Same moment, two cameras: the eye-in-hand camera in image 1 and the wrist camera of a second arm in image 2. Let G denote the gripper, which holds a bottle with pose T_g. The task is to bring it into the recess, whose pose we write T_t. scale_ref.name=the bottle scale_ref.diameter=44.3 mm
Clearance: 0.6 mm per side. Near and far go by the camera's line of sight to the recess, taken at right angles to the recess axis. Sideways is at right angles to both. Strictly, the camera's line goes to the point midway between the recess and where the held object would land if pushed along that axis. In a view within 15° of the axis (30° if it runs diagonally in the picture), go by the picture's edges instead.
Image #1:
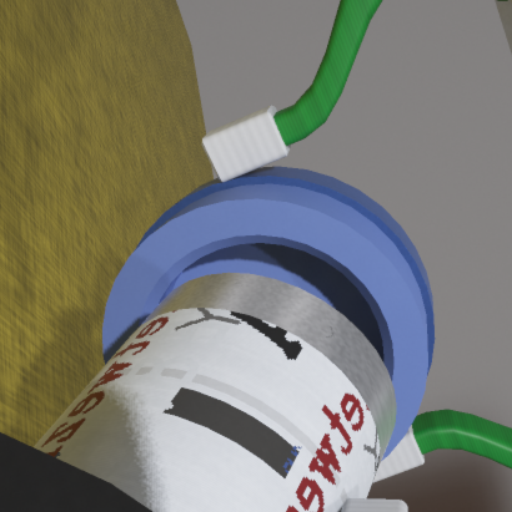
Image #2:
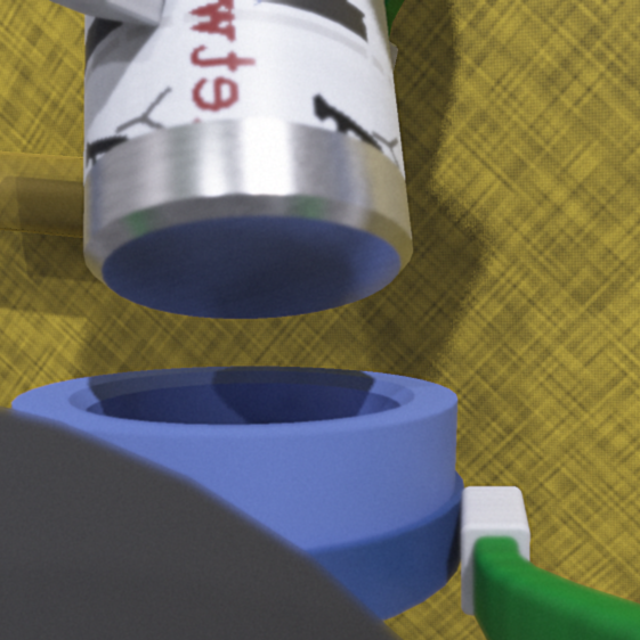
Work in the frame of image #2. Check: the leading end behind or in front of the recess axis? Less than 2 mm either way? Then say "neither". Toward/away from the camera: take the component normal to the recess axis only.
In front

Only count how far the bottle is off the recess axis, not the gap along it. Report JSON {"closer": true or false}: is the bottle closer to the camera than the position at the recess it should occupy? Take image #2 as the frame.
{"closer": true}

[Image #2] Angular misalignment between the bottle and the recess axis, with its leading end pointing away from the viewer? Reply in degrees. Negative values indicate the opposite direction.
-21.2

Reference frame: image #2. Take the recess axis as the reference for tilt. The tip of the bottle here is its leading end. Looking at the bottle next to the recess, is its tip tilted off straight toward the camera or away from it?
Its tip is tilted off toward the camera.

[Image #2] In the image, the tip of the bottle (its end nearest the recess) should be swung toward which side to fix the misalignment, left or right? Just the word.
left

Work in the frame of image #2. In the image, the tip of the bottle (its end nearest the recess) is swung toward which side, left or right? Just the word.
right
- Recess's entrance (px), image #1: (265, 360)
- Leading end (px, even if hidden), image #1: (274, 377)
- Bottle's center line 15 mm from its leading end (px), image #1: (237, 437)
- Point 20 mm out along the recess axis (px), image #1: (244, 407)
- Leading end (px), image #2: (259, 276)
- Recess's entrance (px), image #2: (252, 392)
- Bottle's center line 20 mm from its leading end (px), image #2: (251, 150)
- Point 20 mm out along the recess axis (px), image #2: (253, 260)
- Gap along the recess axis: 18 mm
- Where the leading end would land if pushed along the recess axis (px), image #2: (257, 399)
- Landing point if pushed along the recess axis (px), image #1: (289, 338)
